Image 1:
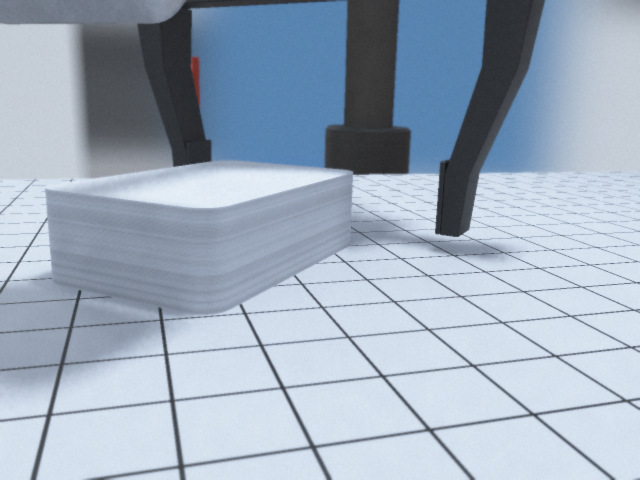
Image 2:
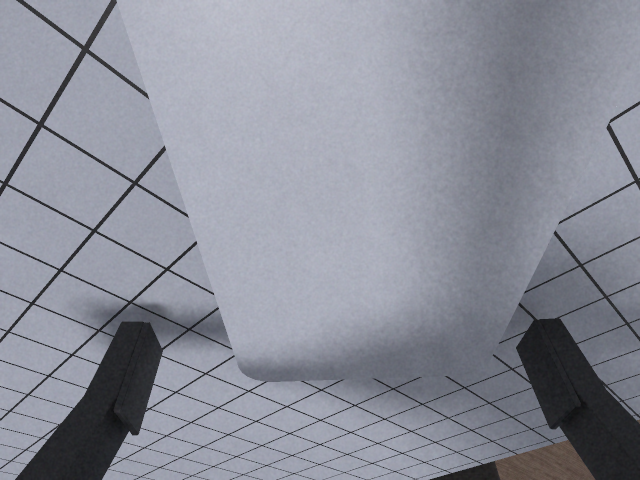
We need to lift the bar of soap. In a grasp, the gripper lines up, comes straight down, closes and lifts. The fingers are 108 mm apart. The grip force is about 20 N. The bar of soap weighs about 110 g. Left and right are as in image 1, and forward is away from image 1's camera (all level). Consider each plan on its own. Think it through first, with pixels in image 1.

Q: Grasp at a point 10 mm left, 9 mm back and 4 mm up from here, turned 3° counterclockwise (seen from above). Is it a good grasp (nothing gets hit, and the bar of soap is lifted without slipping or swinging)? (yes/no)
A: Open fingertips: (169, 192) and (419, 221)
Their height above the table: 11 mm
Way in: clear.
The fingers overlap it by 15 mm from their tips.
Width at the pads: 57 mm
Once gripped, the pads press on it head-on.
Weight: about 110 g
Center of mass: (219, 219), 42 mm horizontally from the middle of where it's gripped
The pads can hold that.
Answer: yes

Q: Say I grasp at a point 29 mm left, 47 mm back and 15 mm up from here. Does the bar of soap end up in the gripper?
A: Open fingertips: (95, 176) and (372, 210)
Their height above the table: 22 mm
Way in: clear.
The fingers overlap it by 4 mm from their tips.
Width at the pads: 57 mm
Once gripped, the pads press on it head-on.
Weight: about 110 g
Center of mass: (219, 219), 0 mm horizontally from the middle of where it's gripped
The pads can hold that.
Answer: Yes
